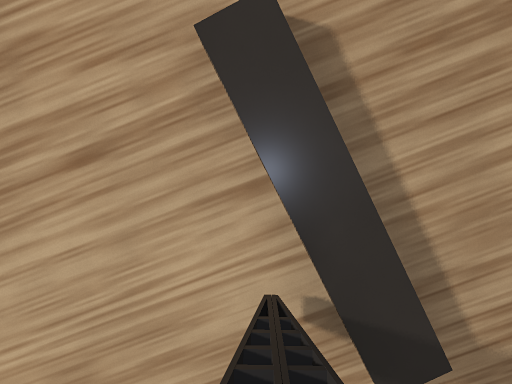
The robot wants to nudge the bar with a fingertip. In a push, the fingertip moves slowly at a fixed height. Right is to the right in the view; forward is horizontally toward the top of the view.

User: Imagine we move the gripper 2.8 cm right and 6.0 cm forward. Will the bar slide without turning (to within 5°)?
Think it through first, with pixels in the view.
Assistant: The push goes from (270, 308) to (321, 203).
In the view, it goes mostly up.
The center of mass is at (325, 204).
The push's line passes through the center of mass.
Pushing up, through the center of mass, slides it with almost no turn.
Answer: Yes

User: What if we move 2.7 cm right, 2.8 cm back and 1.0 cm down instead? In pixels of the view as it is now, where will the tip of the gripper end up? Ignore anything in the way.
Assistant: (313, 343)
